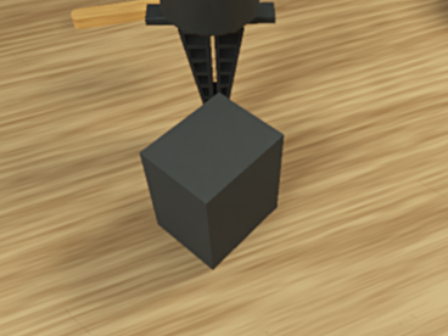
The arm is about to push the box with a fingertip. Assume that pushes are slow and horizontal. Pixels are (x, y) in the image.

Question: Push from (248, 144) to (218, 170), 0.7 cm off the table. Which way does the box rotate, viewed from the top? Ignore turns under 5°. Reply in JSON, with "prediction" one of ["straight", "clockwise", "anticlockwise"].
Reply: {"prediction": "anticlockwise"}
